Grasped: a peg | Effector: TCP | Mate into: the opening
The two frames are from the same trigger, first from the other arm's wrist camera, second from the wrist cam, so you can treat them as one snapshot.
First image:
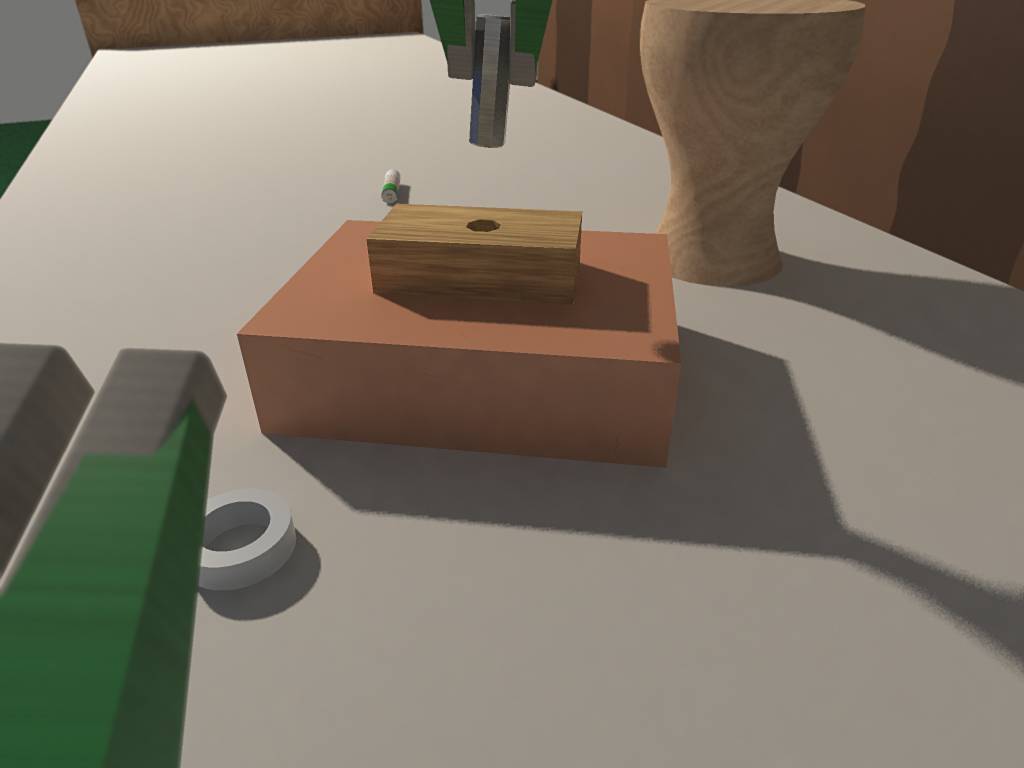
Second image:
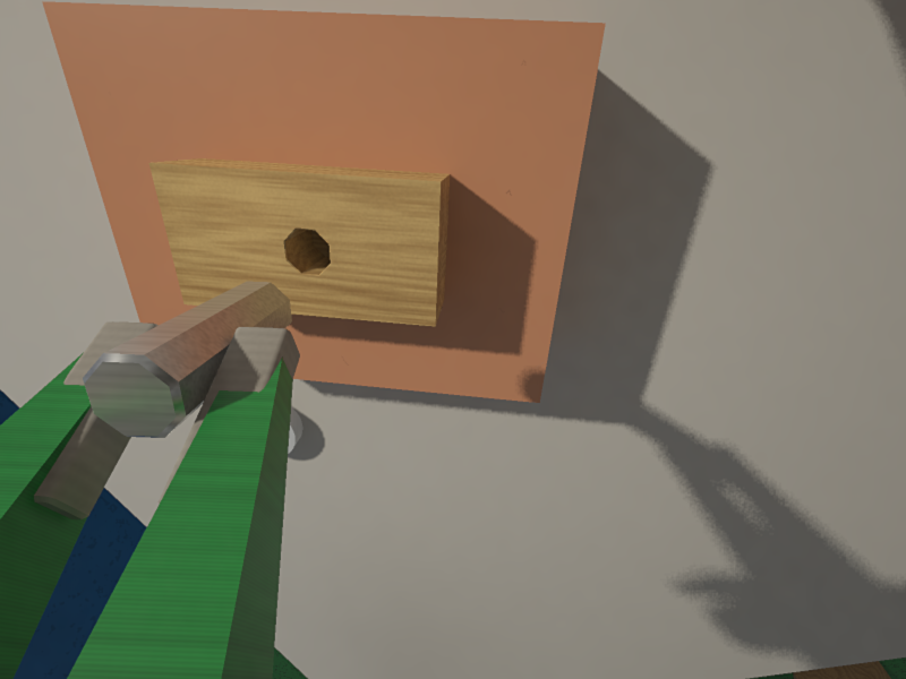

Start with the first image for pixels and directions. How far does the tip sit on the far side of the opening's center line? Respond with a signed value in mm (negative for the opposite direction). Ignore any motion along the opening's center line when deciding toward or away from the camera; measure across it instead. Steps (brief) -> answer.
The first image: tip at (487, 144), opening at (483, 225)
The second image: tip at (264, 308), opening at (307, 252)
Let g be the gap along the axis, d the offset away from the first image's camera, and s the offset to the right in the first image
s ≈ 1.9 mm
In the first image it looks 26.4 mm out along the axis: 0.94 g + 0.35 d = 26.4
In the second image it looks 4.7 mm across the axis (down is positive): -0.93 d + 0.38 s = 4.7
Solving: g = 29.7 mm, d = -4.3 mm
So: -4.3
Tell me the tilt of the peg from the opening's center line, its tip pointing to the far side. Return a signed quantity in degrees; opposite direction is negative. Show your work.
If it were straight, the peg would be seen about 76° from end-on
It's seen about 80° from end-on
Its rear end leans 80 - 76 = 4° to the far side, so its tip points to the near side
So: -4
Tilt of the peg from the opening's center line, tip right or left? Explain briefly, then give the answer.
Tip at (487, 144)
30 mm back along its center line: (494, 46)
If it were straight, that would be at (484, 46)
The difference has a component of 9.7 px right
At about 3.18 px/mm, that's 9.7 / 3.18 = 3.1 mm
Its rear end leans asin(3.1 / 30) = 6° that way, so its tip points left
So: Left
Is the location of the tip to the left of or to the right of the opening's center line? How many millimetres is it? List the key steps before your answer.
Tip at (487, 144), opening at (483, 225)
Gap along the axis ≈ 29.8 mm
Pushed straight in, it lands at (489, 229)
Its miss has a component of 5.2 px right
Scale that way ≈ 2.77 px/mm
Offset = 5.2 / 2.77 = 1.9 mm
So: Right, 1.9 mm
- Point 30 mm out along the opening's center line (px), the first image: (481, 140)
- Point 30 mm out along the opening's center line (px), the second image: (247, 289)
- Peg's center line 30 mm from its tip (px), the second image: (174, 370)
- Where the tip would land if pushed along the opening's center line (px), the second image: (318, 267)
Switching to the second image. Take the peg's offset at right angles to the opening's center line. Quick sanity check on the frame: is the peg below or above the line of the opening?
Below
